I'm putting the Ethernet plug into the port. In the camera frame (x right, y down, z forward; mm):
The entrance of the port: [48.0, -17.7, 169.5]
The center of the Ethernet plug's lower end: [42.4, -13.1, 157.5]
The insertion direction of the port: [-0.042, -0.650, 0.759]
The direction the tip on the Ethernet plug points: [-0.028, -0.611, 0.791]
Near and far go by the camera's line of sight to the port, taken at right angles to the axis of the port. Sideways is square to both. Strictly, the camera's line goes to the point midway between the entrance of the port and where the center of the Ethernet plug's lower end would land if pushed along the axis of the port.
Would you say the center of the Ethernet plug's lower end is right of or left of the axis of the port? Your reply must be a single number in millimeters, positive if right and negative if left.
-3.4

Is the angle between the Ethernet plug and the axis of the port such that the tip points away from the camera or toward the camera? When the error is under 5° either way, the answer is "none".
none

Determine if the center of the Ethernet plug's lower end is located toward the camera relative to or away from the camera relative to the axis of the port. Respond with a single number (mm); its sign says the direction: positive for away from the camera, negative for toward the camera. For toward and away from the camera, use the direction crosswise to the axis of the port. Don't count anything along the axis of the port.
-6.7
